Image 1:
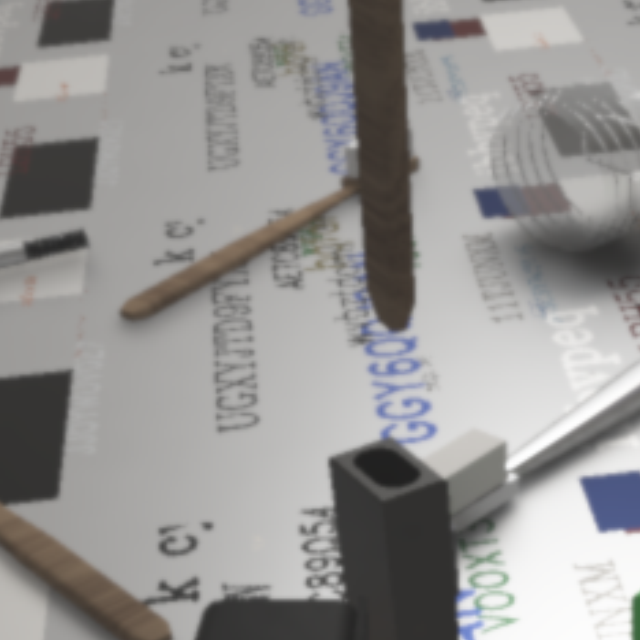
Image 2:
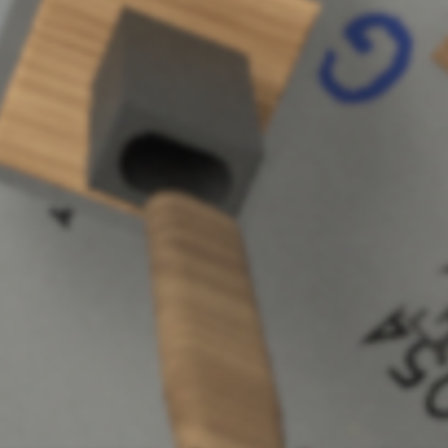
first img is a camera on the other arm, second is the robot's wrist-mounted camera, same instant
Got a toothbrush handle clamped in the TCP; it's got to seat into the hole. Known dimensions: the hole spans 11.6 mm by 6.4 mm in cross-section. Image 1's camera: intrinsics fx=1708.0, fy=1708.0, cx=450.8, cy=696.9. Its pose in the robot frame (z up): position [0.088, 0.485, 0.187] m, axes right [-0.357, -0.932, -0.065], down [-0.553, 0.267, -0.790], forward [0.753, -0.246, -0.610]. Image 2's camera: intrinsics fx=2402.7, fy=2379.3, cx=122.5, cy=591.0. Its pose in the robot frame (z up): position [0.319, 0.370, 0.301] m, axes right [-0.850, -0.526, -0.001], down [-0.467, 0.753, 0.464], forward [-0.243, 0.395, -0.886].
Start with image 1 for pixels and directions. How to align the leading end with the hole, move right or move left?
left
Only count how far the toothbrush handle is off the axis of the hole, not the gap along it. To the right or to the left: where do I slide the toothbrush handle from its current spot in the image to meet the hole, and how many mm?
To the left, 2 mm
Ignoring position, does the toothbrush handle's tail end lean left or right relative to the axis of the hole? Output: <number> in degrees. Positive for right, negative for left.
2.1
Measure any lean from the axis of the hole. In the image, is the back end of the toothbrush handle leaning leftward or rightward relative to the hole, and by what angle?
Rightward, 2.1°
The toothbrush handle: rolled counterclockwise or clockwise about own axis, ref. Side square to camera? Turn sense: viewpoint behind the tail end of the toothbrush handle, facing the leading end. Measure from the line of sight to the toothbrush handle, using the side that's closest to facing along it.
counterclockwise
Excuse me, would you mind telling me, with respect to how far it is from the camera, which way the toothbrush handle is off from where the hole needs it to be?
Too far from the camera
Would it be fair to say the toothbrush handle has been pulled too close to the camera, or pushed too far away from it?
pushed
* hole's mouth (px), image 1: (386, 467)
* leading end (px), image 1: (392, 323)
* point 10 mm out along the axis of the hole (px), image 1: (379, 399)
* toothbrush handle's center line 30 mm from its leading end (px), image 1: (379, 80)
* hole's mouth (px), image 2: (174, 172)
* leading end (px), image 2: (190, 212)
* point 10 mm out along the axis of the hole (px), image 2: (176, 205)
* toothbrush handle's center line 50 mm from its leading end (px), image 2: (225, 418)
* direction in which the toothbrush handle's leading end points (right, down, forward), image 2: [-0.02, -0.44, 0.90]
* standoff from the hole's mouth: 20 mm
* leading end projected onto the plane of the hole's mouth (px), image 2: (185, 147)
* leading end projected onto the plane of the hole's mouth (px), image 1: (404, 461)
